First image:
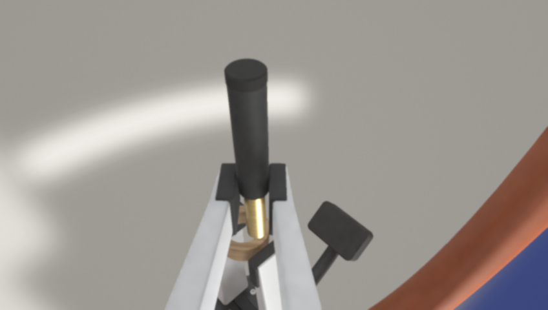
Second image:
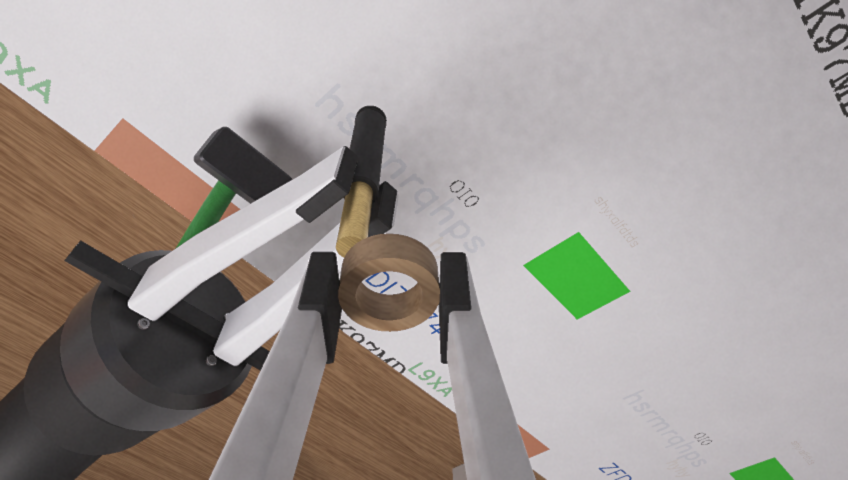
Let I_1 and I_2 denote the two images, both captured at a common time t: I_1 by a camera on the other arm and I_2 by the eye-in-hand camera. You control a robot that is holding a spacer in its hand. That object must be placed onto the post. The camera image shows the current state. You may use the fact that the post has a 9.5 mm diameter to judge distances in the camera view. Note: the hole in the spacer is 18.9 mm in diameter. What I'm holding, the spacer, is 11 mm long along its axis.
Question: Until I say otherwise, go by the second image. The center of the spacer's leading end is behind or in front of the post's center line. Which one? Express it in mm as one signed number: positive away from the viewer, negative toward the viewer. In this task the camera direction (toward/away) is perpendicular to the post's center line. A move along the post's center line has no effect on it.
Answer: -2

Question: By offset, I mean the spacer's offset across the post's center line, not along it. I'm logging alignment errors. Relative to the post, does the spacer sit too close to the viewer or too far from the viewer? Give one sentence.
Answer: It sits too close to the viewer.

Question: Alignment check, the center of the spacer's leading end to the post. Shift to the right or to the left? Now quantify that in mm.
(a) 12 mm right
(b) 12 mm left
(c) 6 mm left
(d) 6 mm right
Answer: b

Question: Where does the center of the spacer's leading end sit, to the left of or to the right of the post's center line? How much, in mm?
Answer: Right, 12 mm

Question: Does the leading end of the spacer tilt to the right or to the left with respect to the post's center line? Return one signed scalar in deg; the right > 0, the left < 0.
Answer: -2

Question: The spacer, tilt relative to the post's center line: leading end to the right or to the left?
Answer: Left
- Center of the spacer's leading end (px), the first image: (242, 226)
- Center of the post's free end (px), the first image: (256, 230)
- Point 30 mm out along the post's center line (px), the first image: (258, 261)
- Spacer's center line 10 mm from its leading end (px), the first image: (243, 236)
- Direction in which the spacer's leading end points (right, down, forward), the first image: [0.01, -0.70, -0.72]
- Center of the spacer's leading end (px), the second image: (389, 271)
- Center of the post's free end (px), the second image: (350, 248)
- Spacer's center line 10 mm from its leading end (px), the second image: (389, 294)
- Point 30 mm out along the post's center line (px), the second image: (339, 318)
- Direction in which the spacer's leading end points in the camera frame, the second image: [-0.04, -0.62, 0.79]
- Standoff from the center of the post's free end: 11 mm
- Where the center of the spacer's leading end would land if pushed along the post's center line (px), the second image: (391, 246)
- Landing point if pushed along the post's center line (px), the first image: (241, 214)

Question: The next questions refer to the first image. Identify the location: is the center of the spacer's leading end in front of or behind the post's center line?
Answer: Behind

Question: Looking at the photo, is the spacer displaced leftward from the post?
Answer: Yes
